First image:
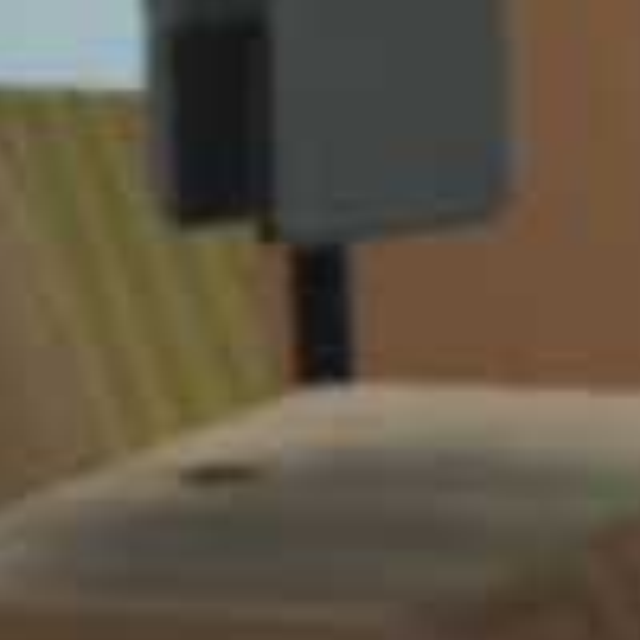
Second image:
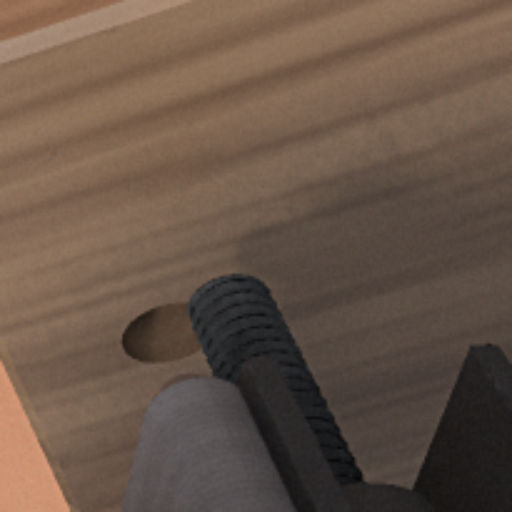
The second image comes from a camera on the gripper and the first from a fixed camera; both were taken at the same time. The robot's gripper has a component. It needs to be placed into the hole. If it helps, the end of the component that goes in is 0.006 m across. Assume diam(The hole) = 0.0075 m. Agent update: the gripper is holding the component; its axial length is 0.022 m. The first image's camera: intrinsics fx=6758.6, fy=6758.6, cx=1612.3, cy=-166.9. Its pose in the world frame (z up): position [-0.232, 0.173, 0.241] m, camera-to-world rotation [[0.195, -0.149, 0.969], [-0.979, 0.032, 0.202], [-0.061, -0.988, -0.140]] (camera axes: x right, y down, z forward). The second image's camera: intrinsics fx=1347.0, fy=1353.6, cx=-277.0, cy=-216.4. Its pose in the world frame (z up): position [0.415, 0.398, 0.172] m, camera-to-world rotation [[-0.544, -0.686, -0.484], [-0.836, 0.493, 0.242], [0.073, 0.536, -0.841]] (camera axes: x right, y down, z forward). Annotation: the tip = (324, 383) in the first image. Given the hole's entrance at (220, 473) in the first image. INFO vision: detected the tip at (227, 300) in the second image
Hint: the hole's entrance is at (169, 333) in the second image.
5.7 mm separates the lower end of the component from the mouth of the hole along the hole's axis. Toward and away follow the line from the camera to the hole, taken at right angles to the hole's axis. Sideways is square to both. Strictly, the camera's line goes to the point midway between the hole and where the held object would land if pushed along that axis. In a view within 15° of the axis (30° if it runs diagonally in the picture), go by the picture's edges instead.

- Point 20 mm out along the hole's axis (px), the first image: (200, 251)
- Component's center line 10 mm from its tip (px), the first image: (319, 273)
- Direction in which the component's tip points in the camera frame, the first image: [0.03, 1.00, 0.09]
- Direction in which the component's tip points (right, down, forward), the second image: [-0.06, -0.49, 0.87]
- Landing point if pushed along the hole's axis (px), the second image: (197, 233)
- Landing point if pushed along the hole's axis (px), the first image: (330, 446)
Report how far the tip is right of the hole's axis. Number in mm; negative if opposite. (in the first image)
9.7
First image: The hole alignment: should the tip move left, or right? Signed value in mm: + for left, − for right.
9.7
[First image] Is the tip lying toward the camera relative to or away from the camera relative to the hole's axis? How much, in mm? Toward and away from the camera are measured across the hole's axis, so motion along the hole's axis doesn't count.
Away, 6.4 mm
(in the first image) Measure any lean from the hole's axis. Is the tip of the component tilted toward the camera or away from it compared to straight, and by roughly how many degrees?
Toward the camera, 2°
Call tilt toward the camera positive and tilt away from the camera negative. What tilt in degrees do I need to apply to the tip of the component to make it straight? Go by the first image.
-2°
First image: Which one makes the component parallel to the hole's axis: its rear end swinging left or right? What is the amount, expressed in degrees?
Left, 2 deg
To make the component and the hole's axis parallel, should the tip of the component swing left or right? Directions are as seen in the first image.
Right
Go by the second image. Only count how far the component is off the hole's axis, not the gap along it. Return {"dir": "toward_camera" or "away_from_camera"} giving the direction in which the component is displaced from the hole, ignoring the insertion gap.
{"dir": "toward_camera"}
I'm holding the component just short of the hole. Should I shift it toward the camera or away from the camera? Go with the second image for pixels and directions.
I should shift it away from the camera.
